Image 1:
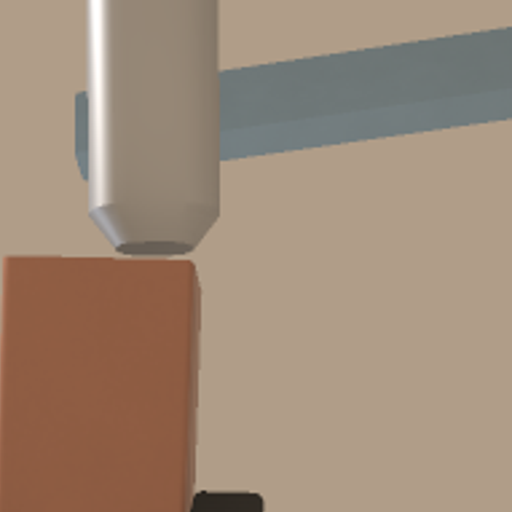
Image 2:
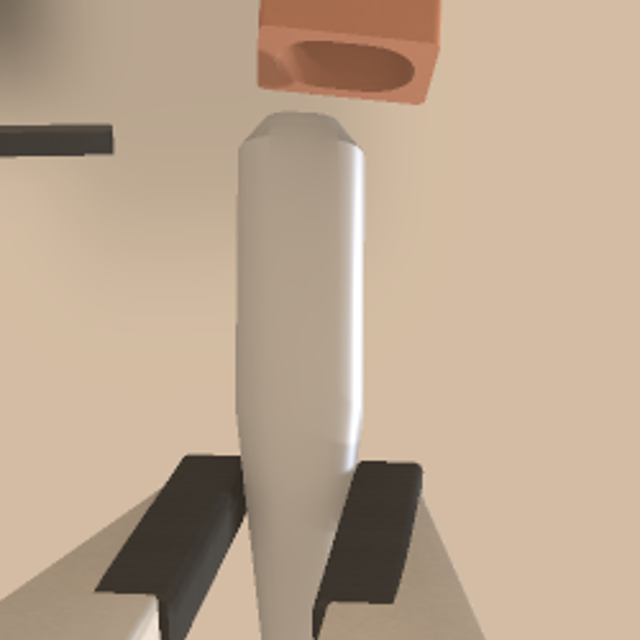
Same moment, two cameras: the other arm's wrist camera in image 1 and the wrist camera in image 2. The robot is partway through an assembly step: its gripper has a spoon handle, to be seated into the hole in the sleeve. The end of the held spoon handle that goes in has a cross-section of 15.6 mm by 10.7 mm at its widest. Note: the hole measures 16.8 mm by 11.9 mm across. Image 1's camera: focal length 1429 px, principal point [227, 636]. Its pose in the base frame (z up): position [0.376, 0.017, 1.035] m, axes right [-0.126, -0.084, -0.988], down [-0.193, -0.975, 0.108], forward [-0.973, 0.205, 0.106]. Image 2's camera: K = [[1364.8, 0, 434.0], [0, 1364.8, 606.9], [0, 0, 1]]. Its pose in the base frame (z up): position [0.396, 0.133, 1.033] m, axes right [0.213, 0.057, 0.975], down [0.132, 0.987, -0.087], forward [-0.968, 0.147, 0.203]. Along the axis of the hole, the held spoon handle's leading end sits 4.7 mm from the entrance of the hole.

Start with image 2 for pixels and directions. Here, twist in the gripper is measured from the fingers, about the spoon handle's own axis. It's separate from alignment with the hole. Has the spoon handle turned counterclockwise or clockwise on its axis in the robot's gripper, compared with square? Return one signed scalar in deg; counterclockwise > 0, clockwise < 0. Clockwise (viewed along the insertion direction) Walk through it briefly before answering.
Across its leading end, its midline runs from [263, 121] to [339, 125]
Square in the fingers, that would run from [264, 124] to [339, 123]
So it's rolled about 10° clockwise
Answer: -10
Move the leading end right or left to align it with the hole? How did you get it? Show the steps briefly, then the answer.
Leading end at [301, 123], hole at [345, 67]
Gap along the axis ≈ 4.7 mm
Pushed straight in, it lands at [303, 86]
Its miss has a component of 41.0 px left
Scale that way ≈ 8.23 px/mm
Offset = 41.0 / 8.23 = 5.0 mm
Answer: Right
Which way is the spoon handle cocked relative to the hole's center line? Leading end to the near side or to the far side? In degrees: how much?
0°
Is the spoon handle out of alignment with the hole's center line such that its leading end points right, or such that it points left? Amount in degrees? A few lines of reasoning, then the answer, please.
Leading end at [301, 123]
50 mm back along its center line: [299, 523]
If it were straight, that would be at [280, 523]
The difference has a component of 18.4 px right
At about 8.31 px/mm, that's 18.4 / 8.31 = 2.2 mm
Its rear end leans asin(2.2 / 50) = 3° that way, so its leading end points left
Answer: Left, 3°
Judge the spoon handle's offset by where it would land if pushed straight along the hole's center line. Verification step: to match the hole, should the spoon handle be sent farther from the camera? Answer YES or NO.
NO
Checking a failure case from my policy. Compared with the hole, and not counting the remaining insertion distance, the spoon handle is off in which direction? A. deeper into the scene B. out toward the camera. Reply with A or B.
A
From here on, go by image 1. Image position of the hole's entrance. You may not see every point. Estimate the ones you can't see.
[106, 275]
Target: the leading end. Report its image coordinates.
[154, 248]
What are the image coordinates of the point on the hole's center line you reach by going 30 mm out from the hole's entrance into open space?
[115, 11]
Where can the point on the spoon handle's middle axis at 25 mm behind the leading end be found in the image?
[152, 36]
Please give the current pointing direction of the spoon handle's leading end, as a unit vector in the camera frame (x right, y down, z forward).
[0.01, 1.00, 0.01]
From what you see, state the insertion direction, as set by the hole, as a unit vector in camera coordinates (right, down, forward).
[-0.04, 1.00, 0.01]
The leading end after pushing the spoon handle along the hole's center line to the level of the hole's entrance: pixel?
[153, 289]
